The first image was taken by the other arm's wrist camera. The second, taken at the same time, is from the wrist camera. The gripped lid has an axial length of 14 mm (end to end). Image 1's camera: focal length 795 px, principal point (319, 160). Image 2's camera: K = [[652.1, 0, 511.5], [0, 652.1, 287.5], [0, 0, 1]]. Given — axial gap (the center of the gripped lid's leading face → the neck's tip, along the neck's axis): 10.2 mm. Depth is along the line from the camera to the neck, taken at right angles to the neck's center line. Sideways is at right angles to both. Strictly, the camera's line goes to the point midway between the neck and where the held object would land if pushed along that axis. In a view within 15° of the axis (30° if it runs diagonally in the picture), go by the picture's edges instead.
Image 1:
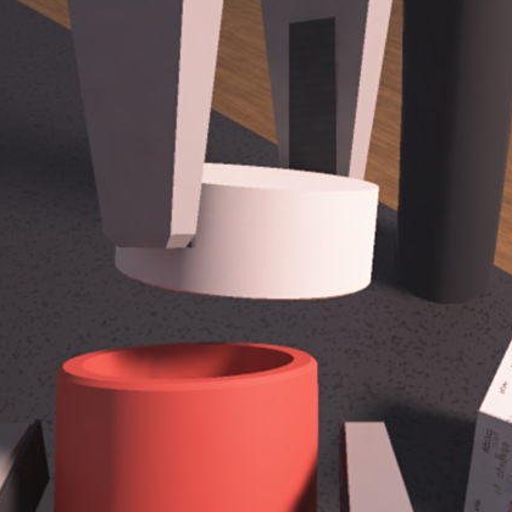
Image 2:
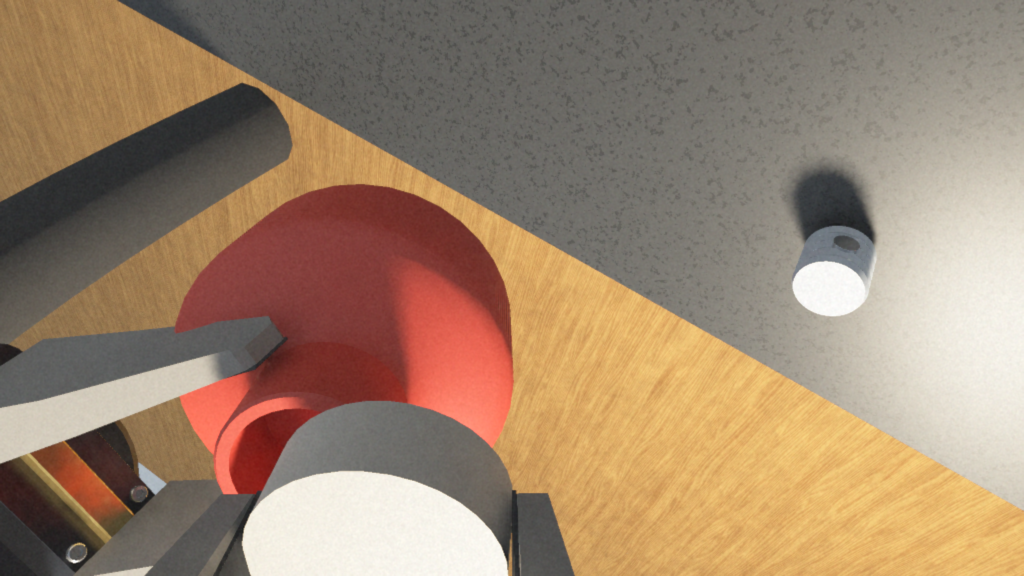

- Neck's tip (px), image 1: (190, 359)
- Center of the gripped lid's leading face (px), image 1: (244, 269)
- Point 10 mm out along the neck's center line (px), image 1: (191, 279)
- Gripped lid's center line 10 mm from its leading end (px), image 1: (249, 203)
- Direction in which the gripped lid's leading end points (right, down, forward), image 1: [-0.09, 0.99, 0.06]
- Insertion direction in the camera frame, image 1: [0.00, 1.00, -0.08]
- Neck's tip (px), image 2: (304, 472)
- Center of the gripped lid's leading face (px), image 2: (396, 491)
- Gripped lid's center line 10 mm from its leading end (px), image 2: (382, 543)
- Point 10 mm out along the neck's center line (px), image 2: (287, 511)
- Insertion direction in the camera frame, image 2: [-0.02, -0.37, 0.93]
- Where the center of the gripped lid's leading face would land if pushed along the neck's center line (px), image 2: (405, 452)
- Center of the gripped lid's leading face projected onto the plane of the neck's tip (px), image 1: (244, 339)

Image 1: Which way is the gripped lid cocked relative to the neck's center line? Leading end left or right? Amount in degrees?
4.2° left

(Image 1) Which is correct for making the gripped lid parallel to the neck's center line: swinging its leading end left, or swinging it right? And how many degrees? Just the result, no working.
4.2° right

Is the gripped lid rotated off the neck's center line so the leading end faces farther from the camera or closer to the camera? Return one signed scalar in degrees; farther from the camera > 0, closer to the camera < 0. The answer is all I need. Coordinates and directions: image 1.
8.6

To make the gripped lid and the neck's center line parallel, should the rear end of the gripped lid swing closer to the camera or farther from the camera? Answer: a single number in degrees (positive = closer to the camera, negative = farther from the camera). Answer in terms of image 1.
-8.6

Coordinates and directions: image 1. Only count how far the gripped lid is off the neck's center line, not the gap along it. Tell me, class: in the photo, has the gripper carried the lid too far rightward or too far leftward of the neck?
It has carried it too far rightward.

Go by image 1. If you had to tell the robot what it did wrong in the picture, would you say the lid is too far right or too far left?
I'd say it's too far right.

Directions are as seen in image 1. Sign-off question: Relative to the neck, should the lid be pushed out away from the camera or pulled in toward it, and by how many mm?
In toward the camera, 17 mm

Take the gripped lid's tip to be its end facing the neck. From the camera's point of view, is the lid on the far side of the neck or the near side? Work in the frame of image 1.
The far side
